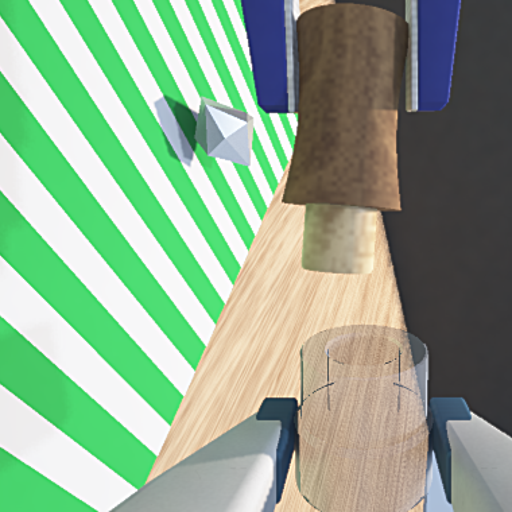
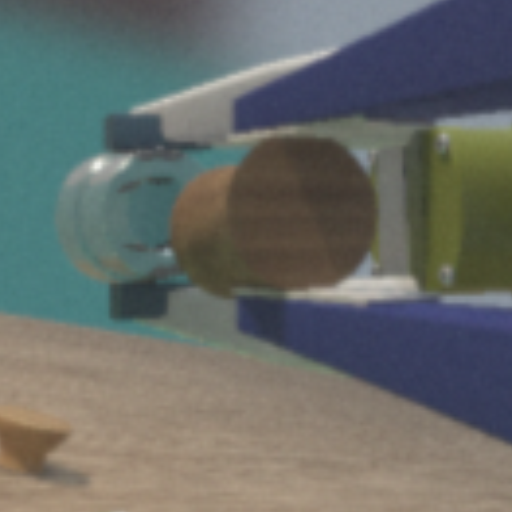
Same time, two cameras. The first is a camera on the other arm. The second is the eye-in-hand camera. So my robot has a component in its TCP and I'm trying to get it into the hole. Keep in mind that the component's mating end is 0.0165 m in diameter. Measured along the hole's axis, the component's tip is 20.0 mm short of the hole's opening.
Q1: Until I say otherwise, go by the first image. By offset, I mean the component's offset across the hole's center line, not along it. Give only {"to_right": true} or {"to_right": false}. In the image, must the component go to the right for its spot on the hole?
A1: {"to_right": true}
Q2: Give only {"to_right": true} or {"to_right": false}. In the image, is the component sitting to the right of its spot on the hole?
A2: {"to_right": false}
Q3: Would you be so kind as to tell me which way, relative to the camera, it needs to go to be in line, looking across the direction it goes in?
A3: Away from the camera
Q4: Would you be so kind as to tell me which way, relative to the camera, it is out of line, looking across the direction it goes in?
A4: Toward the camera
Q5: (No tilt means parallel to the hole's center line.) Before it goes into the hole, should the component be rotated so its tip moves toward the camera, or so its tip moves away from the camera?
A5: It should be rotated so its tip moves away from the camera.
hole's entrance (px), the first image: [363, 347]
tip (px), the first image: [336, 270]
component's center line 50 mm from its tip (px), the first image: [352, 57]
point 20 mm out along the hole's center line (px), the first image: [363, 266]
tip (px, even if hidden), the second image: [215, 238]
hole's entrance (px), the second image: [163, 213]
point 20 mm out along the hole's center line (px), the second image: [199, 210]
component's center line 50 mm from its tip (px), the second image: [291, 215]
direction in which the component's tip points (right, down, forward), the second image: [-0.16, 0.02, 0.99]
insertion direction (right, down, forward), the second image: [-0.33, -0.04, 0.94]
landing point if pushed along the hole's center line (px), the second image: [178, 239]
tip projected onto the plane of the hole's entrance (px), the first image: [337, 354]
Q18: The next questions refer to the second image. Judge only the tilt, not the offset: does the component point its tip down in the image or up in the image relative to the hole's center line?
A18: down
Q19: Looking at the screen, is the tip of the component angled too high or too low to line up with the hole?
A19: Too low
